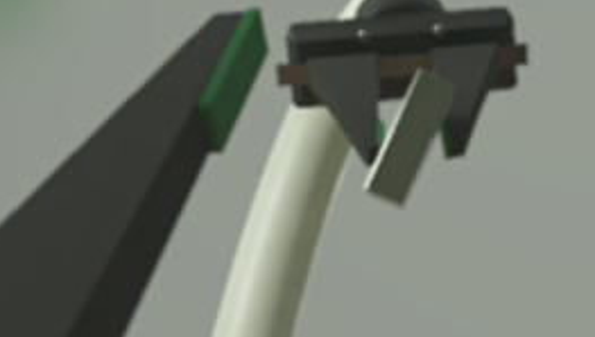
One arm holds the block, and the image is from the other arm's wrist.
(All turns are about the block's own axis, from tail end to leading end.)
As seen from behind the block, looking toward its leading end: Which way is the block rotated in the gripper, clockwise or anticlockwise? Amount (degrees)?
anticlockwise, 29 deg
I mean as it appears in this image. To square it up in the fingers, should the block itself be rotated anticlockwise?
yes
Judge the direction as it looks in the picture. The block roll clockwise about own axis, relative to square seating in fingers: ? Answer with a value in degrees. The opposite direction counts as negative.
29
